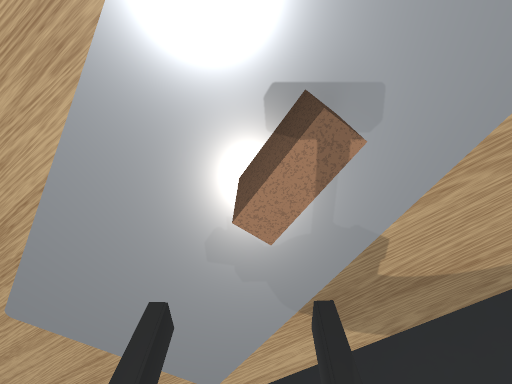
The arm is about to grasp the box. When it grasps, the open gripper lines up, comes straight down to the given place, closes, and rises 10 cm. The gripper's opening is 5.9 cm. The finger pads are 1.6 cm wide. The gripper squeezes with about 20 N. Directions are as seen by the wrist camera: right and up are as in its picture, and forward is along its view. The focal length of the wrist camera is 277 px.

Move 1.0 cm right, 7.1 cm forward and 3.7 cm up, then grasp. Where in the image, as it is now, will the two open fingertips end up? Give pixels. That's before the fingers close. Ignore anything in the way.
[218, 213] and [306, 212]

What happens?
It slips out as the fingers close.
